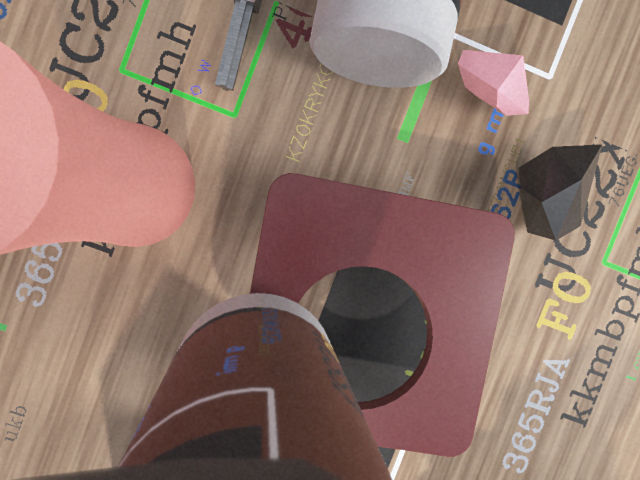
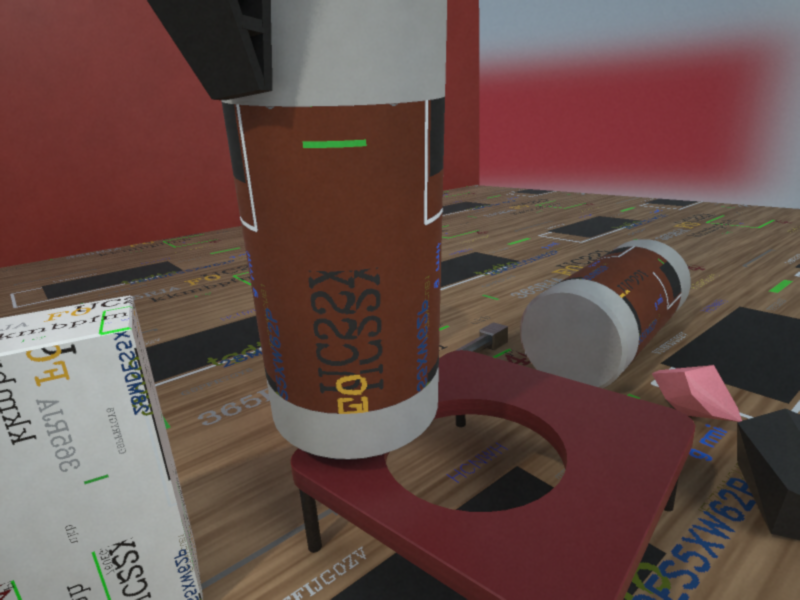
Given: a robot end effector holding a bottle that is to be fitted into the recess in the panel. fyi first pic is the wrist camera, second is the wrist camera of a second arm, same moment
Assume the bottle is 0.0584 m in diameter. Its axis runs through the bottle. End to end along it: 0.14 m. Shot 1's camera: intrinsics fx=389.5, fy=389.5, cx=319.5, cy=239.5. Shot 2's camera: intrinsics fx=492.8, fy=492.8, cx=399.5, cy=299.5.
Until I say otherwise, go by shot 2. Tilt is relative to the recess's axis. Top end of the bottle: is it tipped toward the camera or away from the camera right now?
toward
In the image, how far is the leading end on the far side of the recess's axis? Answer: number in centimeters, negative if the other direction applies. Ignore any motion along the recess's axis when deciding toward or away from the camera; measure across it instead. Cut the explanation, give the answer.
1.49
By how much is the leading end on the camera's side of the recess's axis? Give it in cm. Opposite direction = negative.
-1.49
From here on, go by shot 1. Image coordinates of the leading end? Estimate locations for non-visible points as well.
(256, 366)
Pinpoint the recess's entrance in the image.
(361, 338)
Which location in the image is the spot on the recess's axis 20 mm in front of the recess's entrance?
(370, 355)
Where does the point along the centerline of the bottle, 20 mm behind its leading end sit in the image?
(256, 393)
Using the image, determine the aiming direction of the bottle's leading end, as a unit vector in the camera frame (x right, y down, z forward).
[-0.15, -0.13, 0.98]
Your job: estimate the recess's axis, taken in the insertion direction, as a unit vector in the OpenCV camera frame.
[-0.06, -0.05, 1.00]
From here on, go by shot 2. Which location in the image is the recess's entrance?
(473, 445)
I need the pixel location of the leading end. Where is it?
(356, 403)
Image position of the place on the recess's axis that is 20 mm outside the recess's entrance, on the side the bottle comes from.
(472, 393)
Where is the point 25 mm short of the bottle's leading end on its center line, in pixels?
(352, 343)
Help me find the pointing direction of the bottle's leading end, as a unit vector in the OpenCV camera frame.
[0.01, 0.90, 0.44]
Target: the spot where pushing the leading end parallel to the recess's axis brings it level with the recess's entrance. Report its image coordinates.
(358, 426)
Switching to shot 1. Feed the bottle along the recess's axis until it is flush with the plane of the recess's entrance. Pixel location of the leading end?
(259, 357)
